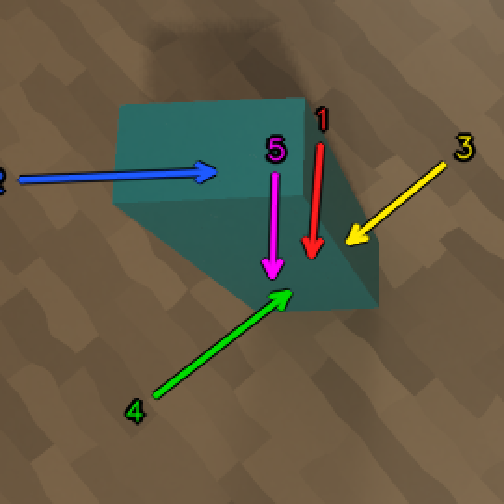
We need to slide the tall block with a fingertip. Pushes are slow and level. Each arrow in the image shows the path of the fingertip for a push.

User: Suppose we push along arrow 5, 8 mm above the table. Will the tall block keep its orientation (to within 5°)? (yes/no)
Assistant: no
